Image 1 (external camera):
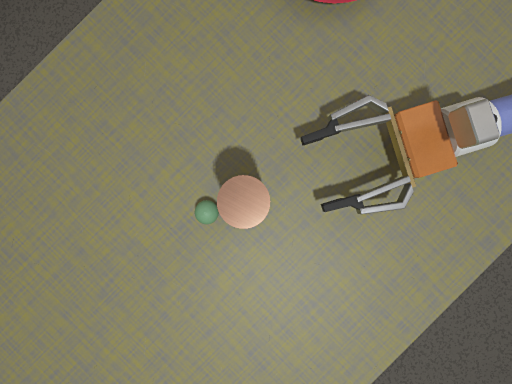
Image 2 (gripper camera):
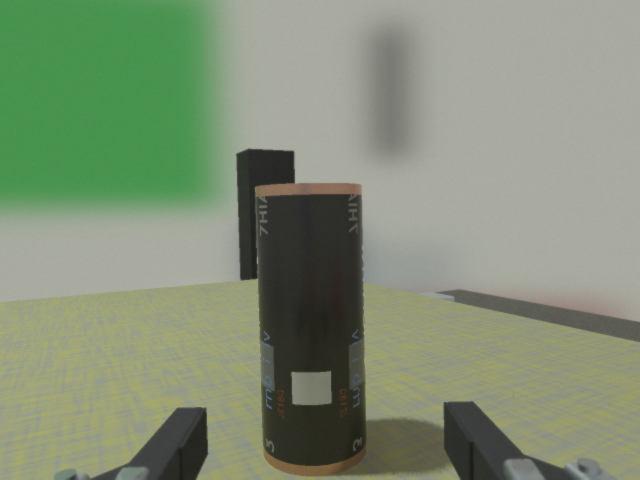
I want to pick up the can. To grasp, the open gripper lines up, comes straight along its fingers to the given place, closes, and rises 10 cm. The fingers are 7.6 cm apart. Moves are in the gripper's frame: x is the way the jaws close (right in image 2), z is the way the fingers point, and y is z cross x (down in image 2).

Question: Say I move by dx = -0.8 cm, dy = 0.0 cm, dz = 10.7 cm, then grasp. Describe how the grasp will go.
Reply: It's held firmly, and lifts cleanly.
